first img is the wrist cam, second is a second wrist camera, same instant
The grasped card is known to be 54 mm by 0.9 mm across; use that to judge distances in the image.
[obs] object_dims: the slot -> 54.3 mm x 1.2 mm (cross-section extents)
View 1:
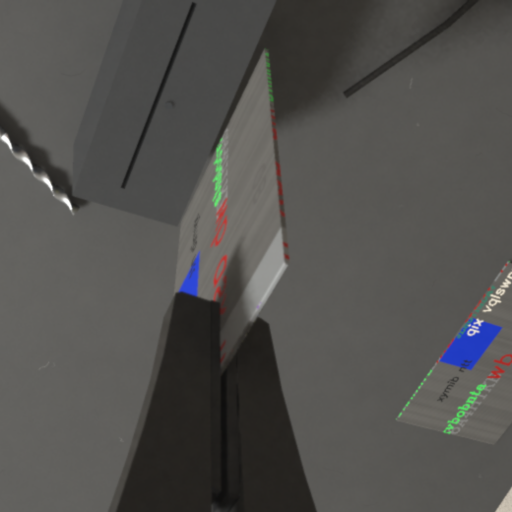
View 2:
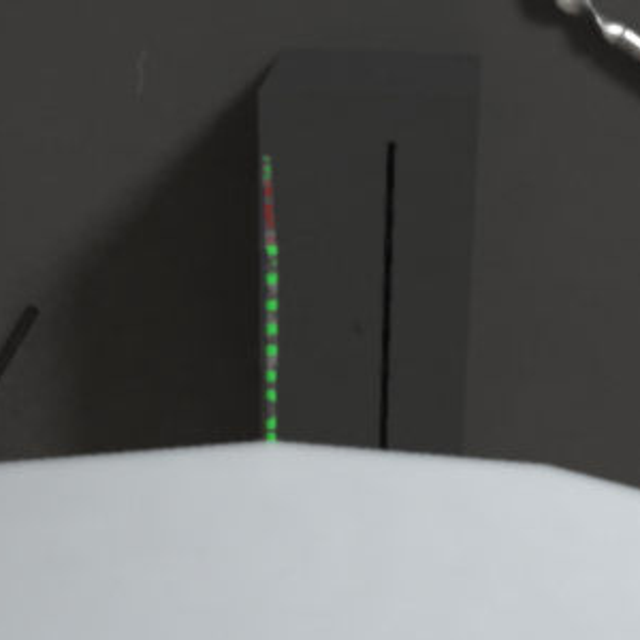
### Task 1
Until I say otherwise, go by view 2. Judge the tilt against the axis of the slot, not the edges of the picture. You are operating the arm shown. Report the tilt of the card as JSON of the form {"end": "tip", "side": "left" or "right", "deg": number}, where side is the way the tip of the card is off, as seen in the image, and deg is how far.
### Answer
{"end": "tip", "side": "left", "deg": 5}
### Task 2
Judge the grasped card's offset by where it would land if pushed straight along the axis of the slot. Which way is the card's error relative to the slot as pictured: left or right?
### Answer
Left
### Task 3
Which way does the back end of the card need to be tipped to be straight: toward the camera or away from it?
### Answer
The back end needs to be tipped away from the camera.
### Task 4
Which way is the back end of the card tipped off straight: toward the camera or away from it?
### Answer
The back end is tipped toward the camera.
